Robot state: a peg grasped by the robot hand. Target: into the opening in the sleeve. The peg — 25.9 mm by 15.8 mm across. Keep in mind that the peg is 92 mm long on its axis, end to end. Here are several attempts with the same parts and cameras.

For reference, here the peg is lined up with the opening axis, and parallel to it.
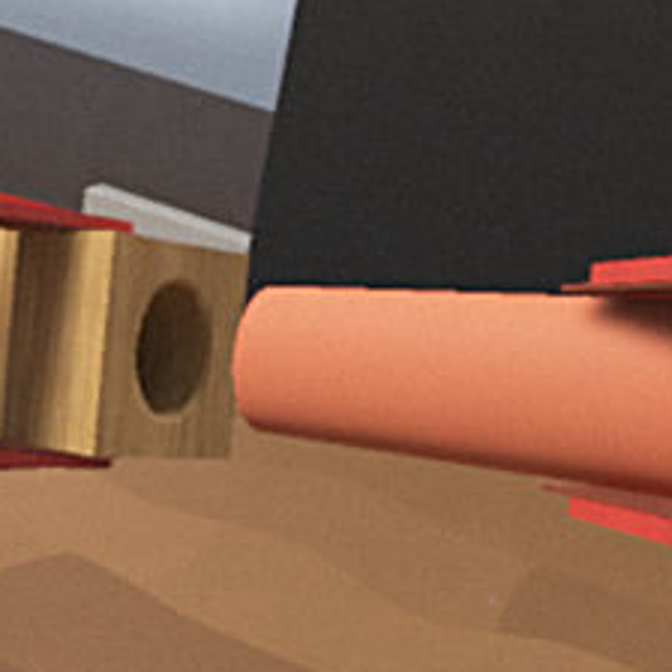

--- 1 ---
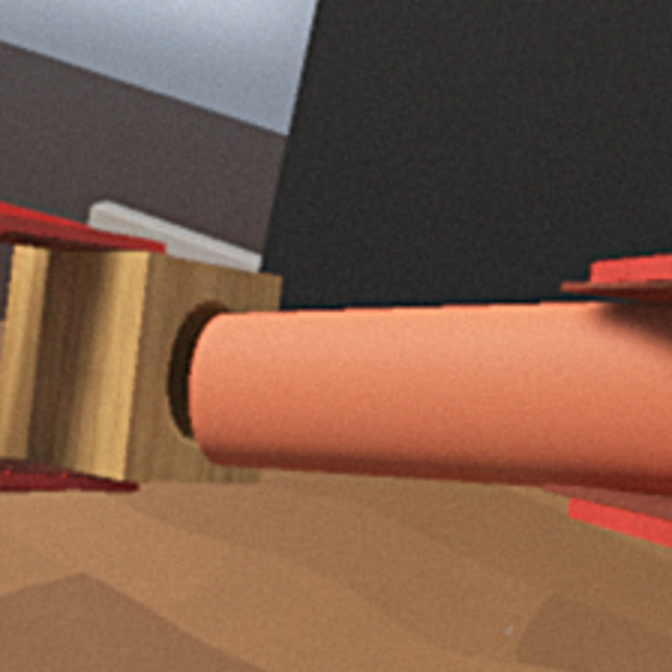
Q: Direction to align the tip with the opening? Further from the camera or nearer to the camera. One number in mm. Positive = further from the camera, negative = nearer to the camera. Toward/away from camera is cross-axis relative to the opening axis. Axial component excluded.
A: 12.2
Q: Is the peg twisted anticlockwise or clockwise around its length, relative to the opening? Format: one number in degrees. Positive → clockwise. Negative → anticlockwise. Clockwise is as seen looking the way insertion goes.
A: -1

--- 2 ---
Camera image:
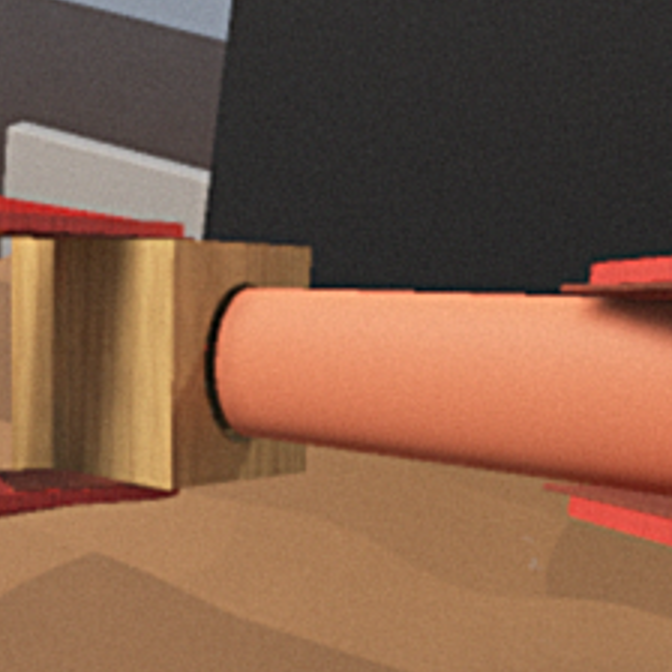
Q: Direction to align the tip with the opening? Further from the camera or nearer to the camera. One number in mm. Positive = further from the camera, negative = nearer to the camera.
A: -0.1
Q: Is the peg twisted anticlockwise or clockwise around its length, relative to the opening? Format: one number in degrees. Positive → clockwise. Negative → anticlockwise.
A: 0

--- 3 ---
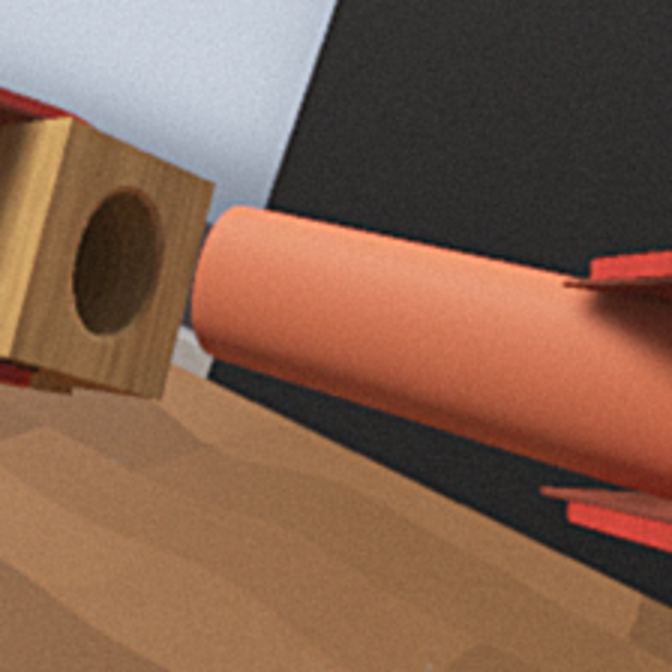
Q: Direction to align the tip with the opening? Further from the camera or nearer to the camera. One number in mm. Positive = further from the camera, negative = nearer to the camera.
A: -8.1
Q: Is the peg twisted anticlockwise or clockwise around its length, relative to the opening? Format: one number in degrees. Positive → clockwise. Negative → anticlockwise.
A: -10

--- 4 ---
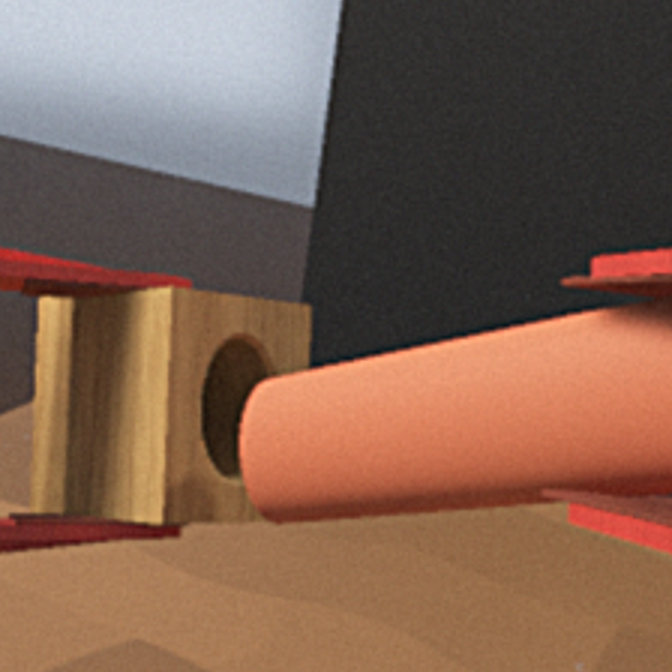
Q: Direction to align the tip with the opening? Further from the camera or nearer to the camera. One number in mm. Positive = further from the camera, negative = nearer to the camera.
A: -0.3
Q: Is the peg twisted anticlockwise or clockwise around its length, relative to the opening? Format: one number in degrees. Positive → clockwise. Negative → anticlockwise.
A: 0
